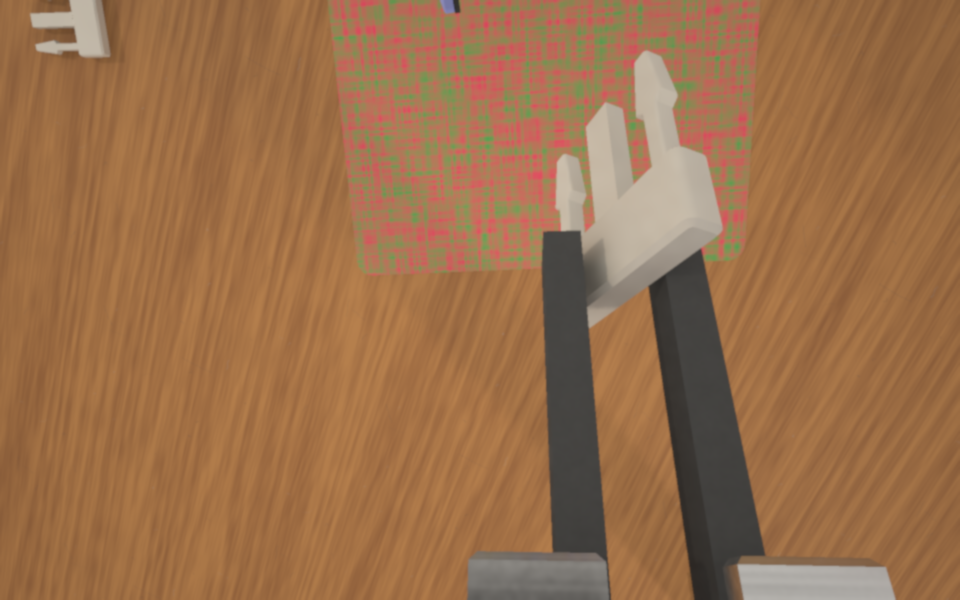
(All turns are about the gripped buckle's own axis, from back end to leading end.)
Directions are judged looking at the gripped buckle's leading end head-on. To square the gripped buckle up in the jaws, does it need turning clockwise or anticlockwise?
clockwise
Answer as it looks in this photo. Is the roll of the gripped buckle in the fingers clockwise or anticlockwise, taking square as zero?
clockwise
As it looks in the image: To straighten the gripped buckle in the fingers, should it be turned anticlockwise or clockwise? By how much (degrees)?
anticlockwise, 27 degrees
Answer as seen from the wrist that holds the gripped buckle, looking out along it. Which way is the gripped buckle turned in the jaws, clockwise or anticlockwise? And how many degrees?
clockwise, 27 degrees
